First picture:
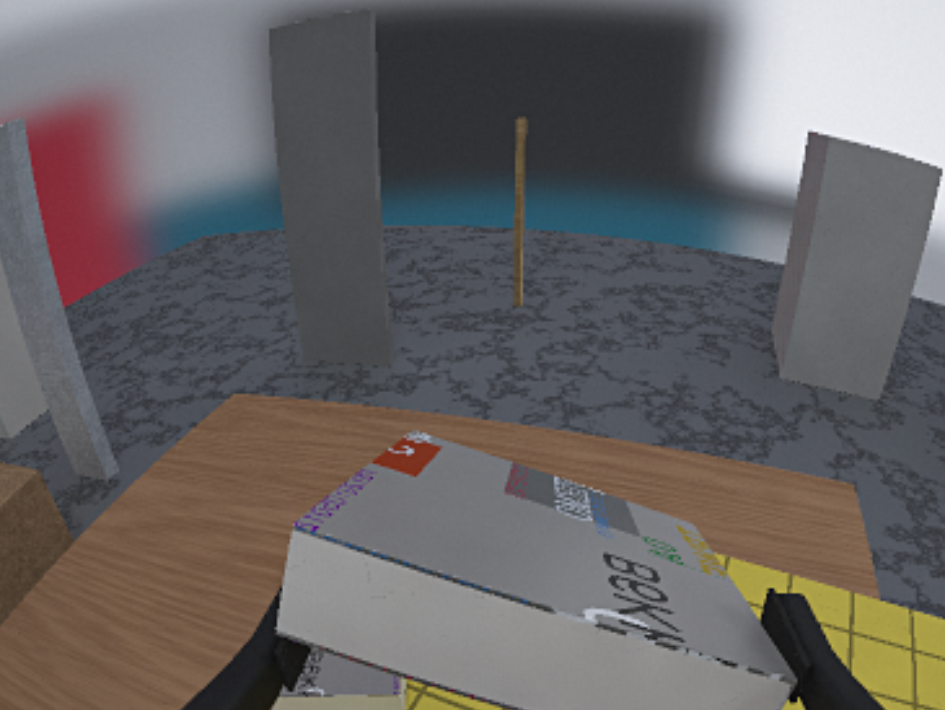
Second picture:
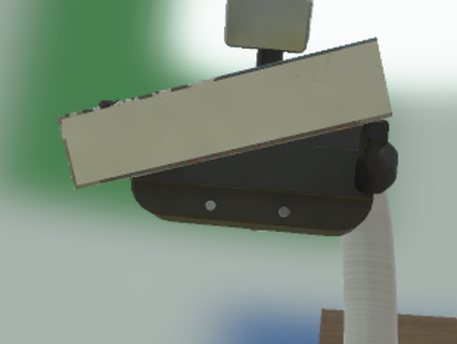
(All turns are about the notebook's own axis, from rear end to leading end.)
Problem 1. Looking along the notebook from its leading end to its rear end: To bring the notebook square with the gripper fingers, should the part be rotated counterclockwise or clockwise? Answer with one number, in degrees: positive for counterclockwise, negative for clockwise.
-17
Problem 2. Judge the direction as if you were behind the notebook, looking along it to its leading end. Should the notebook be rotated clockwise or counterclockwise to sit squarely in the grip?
Counterclockwise
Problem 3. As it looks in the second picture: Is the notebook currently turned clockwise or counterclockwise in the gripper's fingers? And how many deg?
17° counterclockwise
